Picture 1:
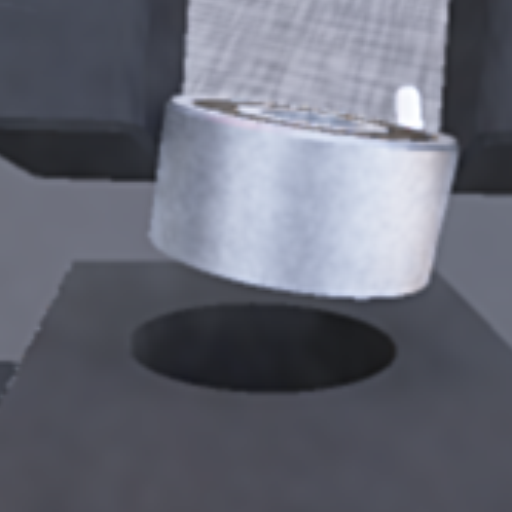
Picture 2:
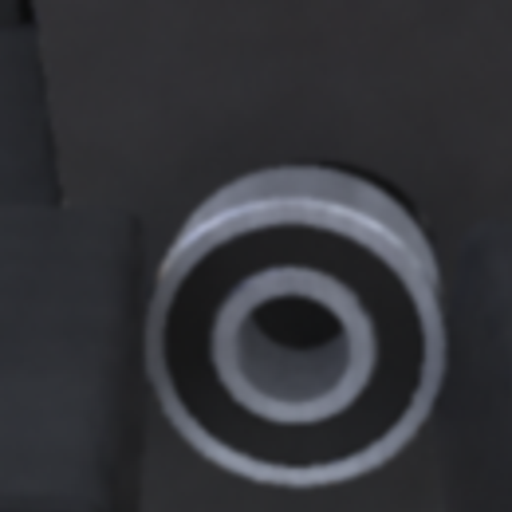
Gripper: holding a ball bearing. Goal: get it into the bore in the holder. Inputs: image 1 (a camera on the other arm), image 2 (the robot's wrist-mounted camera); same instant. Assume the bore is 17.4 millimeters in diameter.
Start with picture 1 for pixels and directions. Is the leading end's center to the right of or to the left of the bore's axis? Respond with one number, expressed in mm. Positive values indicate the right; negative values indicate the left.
1.5

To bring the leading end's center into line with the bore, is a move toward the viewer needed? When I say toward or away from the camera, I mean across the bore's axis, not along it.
No

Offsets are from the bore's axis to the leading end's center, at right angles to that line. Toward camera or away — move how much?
1.1 mm away from the camera.

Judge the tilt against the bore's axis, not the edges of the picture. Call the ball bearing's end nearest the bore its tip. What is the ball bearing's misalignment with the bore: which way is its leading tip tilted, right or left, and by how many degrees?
Left, 8 degrees

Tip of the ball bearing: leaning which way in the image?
Left
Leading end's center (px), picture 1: (287, 252)
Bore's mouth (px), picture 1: (260, 341)
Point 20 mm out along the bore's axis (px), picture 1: (270, 12)
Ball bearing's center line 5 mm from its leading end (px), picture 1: (302, 171)
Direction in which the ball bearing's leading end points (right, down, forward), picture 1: [-0.13, 0.92, 0.36]
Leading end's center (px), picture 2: (300, 301)
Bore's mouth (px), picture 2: (314, 287)
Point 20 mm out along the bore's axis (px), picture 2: (352, 409)
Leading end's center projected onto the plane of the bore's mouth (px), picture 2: (292, 271)
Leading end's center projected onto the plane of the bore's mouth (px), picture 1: (283, 348)

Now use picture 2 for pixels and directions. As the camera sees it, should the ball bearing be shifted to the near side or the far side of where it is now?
the far side
